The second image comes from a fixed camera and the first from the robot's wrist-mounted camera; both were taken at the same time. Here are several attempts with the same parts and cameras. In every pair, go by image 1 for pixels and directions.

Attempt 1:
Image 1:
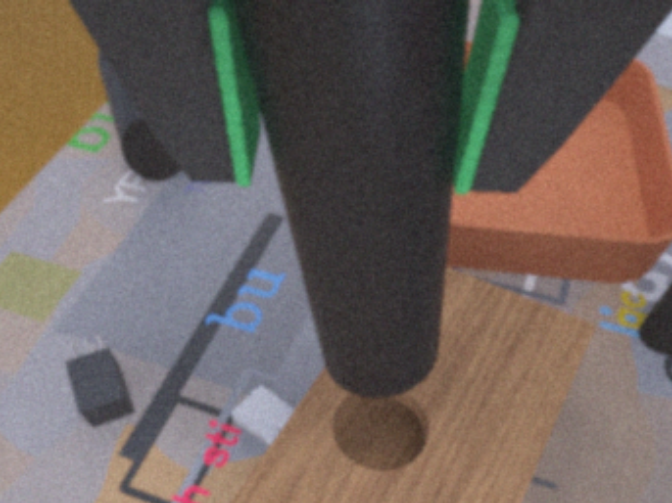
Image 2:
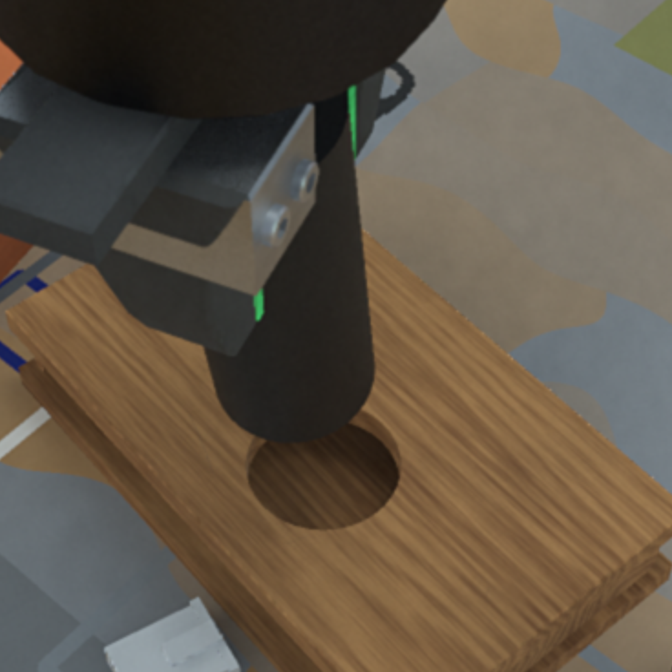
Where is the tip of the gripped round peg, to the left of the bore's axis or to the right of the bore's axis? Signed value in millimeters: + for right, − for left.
-4

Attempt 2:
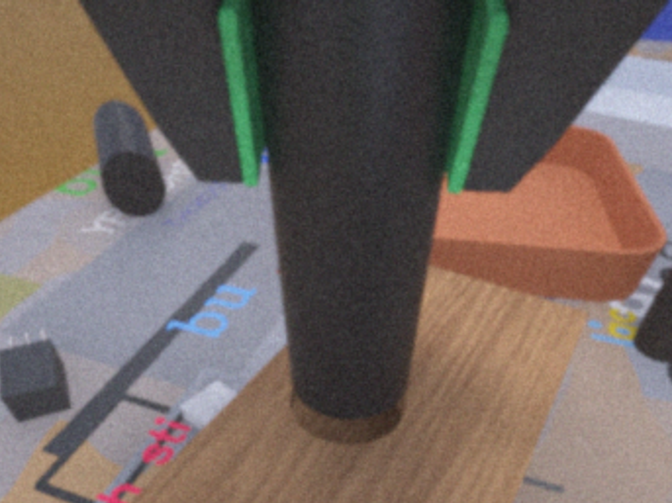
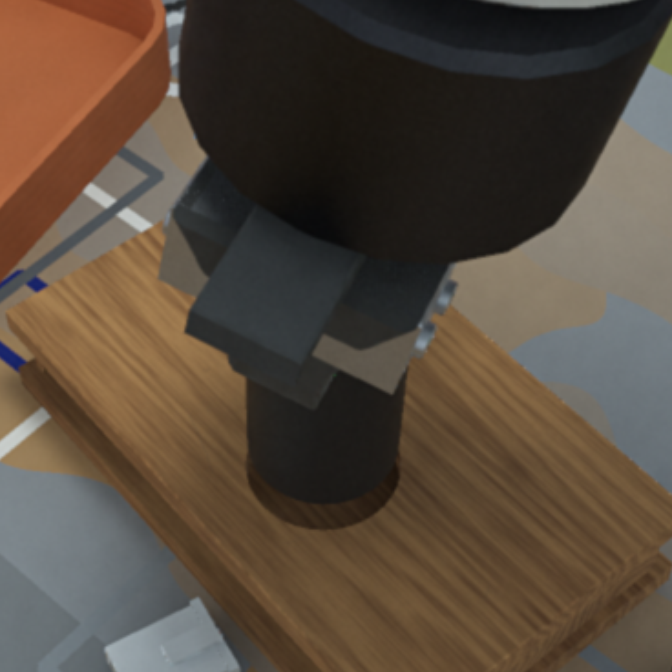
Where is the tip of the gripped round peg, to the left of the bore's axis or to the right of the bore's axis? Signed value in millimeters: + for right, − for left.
0
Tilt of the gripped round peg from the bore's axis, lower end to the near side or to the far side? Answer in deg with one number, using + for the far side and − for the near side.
2

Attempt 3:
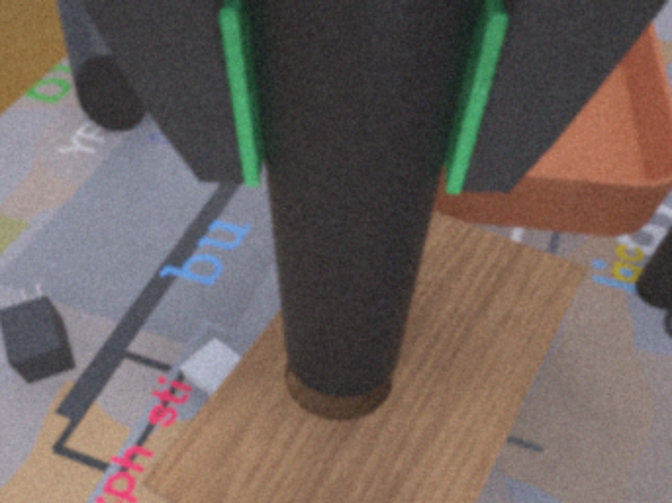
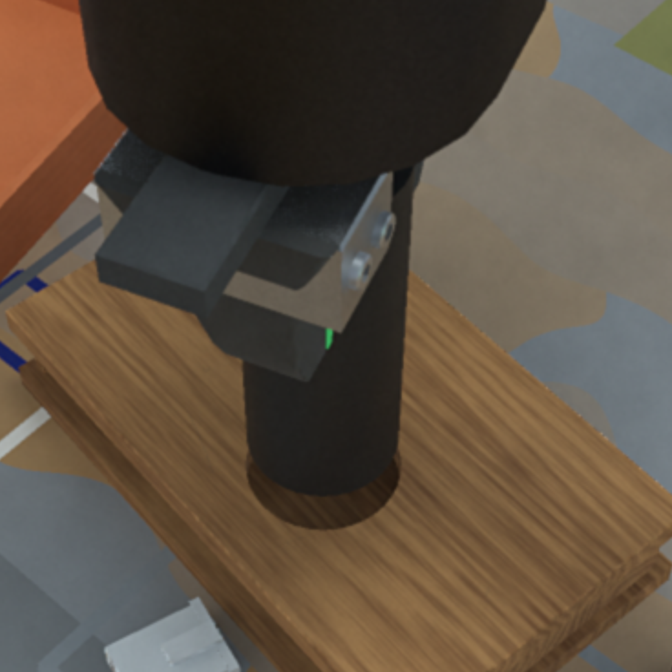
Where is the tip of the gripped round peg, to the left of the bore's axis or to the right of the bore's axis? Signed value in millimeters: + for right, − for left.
0
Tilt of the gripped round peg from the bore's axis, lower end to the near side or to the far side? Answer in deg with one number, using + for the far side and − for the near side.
0
